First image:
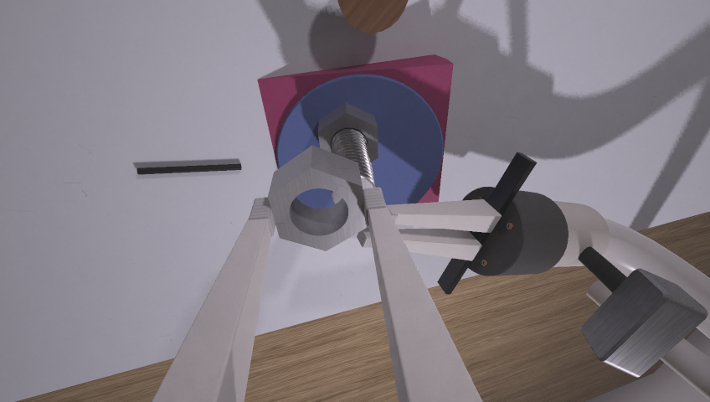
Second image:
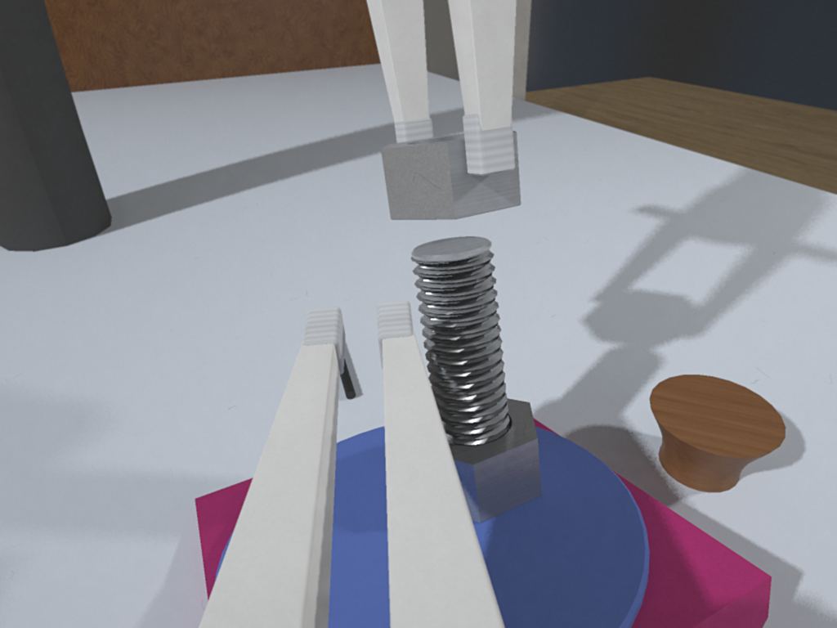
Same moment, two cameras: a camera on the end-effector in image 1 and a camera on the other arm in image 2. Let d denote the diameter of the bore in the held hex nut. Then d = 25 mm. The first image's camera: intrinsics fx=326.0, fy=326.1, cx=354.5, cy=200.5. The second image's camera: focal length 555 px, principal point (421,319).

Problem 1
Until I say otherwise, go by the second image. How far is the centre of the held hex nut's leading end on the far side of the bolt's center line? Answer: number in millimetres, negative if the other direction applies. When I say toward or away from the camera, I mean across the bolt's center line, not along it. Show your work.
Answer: The second image: leading end at (455,206), bolt at (450,245)
The first image: leading end at (319,187), bolt at (354,195)
Let g be the gap along the axis, d the offset away from the second image's camera, and s the offset to the right in the second image
s ≈ 2.7 mm
In the second image it looks 11.8 mm out along the axis: 0.98 g + 0.21 d = 11.8
In the first image it looks -15.9 mm across the axis (right is positive): -0.88 d + 0.48 s = -15.9
Solving: g = 7.9 mm, d = 19.5 mm
Answer: 19.5
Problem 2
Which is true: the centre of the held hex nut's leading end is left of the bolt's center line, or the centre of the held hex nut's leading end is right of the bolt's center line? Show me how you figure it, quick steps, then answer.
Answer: Leading end at (455,206), bolt at (450,245)
Gap along the axis ≈ 7.8 mm
Pushed straight on, it lands at (458,231)
Its miss has a component of 8.9 px right
Scale that way ≈ 3.33 px/mm
Offset = 8.9 / 3.33 = 2.7 mm
Answer: right
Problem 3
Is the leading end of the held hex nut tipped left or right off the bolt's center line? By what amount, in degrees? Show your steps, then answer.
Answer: Leading end at (455,206)
20 mm back along its center line: (448,139)
If it were straight, that would be at (447,140)
The difference has a component of 1.0 px right
At about 3.34 px/mm, that's 1.0 / 3.34 = 0.3 mm
Its rear end leans asin(0.3 / 20) = 1° that way, so its leading end points left
Answer: 1° left
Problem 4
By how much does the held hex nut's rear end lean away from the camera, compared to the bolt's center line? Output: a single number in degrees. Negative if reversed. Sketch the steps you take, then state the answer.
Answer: If it were straight, the held hex nut would be seen about 82° from end-on
It's seen about 81° from end-on
Its rear end leans 82 - 81 = 1° closer to the camera, so its leading end points farther from the camera
Answer: -1
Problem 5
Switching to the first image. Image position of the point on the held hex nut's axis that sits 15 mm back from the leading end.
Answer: (319,205)
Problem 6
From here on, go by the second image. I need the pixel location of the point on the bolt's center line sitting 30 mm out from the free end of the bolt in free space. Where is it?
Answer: (437,135)
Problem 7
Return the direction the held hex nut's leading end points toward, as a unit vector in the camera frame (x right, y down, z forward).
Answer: [0.12, 0.93, 0.35]
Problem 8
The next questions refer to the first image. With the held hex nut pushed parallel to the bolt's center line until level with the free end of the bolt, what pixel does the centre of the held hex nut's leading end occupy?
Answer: (320,178)
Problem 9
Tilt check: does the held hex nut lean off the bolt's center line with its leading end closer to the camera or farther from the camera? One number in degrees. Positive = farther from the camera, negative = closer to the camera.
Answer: 0
